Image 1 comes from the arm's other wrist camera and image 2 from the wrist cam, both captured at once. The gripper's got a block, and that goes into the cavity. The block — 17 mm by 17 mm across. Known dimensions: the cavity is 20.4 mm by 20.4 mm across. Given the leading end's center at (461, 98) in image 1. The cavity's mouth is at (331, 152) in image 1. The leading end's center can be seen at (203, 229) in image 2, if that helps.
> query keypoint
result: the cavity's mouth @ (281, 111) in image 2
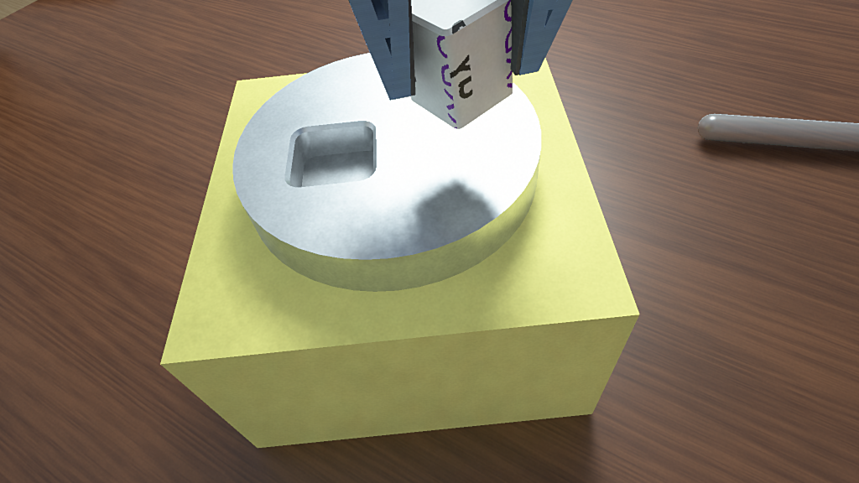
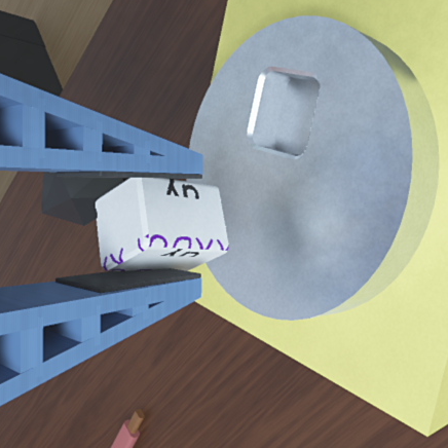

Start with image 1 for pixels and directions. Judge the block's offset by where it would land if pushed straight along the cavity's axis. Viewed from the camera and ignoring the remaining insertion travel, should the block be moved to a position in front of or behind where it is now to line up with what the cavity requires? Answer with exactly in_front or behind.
behind
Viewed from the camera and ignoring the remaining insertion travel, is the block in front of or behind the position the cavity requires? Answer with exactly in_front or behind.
in_front
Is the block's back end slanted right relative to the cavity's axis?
no
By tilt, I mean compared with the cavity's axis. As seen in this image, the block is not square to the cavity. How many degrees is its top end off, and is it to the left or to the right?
4 degrees, to the left
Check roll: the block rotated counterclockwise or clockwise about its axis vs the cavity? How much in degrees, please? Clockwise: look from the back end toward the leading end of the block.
counterclockwise, 36°
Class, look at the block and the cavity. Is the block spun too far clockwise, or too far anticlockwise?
anticlockwise
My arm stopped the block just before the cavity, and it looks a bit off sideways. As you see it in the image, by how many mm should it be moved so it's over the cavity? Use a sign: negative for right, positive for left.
+32.2 mm
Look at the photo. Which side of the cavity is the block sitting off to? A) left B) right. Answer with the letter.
B
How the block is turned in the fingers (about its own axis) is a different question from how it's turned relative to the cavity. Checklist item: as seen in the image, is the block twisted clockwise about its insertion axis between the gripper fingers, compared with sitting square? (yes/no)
No
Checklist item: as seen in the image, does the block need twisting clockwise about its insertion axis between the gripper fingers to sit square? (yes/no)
Yes
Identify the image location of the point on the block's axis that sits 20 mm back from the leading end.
(451, 11)
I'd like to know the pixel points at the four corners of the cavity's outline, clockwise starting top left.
(295, 130), (372, 121), (372, 176), (287, 185)
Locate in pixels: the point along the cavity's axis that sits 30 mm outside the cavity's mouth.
(297, 41)
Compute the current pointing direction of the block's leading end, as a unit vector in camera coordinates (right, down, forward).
[0.14, 0.60, 0.79]
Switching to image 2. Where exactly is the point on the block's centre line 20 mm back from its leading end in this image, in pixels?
(129, 223)
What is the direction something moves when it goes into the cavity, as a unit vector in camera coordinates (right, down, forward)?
[0.59, 0.07, 0.81]
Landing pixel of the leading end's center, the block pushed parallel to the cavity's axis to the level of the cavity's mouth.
(247, 229)
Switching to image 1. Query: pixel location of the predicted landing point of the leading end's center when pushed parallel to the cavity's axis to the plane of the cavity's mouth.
(463, 147)
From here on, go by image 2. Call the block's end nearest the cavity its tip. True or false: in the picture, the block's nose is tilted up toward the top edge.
False
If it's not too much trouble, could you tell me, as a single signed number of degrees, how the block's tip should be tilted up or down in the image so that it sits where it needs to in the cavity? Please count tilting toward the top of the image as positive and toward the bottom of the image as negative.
+4°
